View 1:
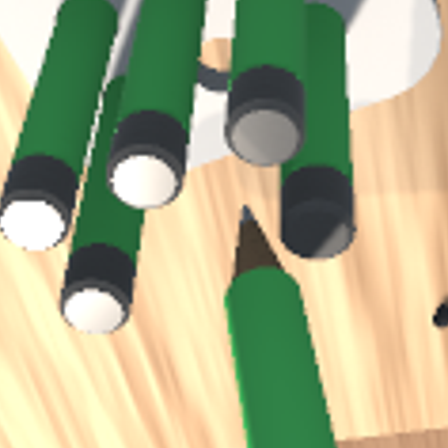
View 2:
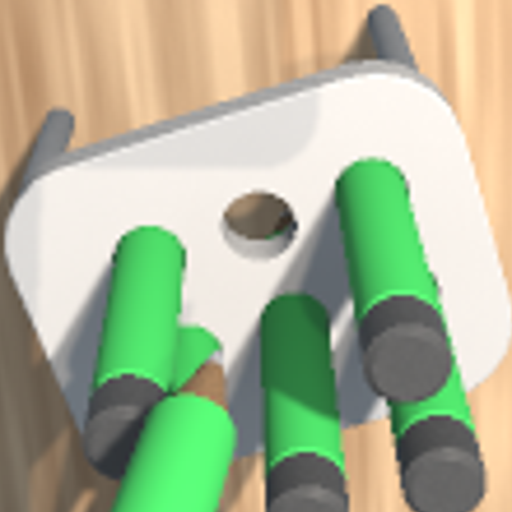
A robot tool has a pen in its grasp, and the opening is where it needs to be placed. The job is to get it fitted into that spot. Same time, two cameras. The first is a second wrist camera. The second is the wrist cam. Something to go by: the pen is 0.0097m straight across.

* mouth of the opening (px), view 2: (259, 226)
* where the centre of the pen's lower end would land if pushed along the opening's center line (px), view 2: (221, 226)
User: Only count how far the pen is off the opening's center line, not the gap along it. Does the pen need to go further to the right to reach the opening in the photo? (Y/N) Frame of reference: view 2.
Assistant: Y
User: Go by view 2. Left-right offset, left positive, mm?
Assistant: 5.2 mm
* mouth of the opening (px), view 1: (221, 65)
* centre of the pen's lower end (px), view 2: (218, 353)
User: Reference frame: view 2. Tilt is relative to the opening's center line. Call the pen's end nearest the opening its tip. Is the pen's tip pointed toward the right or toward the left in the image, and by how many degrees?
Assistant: Toward the right, 8.1°
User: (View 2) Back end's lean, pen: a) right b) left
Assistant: b
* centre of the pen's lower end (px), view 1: (245, 208)
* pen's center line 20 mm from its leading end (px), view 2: (188, 439)
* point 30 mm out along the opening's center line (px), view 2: (262, 320)
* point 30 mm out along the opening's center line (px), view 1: (210, 174)
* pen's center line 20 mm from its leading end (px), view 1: (263, 303)
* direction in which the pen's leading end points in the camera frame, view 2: [0.20, -0.49, 0.85]
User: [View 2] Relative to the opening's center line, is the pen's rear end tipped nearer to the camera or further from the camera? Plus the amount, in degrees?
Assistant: 0.1° further
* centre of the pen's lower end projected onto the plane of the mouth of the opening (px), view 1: (253, 63)
